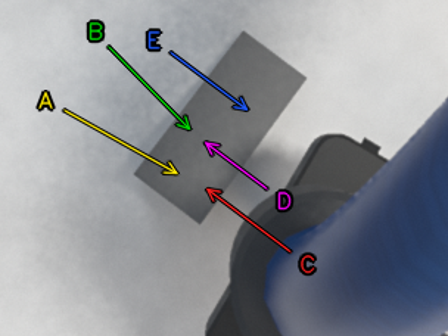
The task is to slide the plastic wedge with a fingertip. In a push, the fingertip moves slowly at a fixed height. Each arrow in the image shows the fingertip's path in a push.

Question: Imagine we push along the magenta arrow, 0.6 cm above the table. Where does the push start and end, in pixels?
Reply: From (266, 188) to (206, 143)

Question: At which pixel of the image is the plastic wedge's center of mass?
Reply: (207, 144)

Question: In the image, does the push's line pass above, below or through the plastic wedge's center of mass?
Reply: Through it

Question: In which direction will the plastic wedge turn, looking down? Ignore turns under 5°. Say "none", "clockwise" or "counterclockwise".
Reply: none
